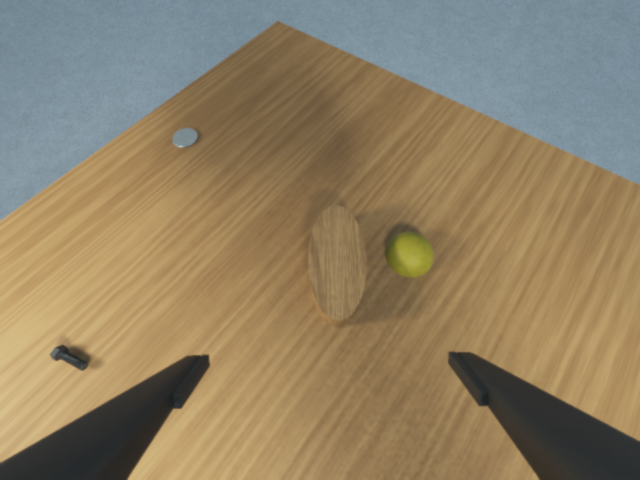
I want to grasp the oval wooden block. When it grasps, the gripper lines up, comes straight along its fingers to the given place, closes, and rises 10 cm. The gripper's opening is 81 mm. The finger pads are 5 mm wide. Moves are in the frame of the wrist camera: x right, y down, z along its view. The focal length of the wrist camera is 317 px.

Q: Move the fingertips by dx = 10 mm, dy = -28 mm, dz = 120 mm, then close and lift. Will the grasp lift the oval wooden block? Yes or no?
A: No
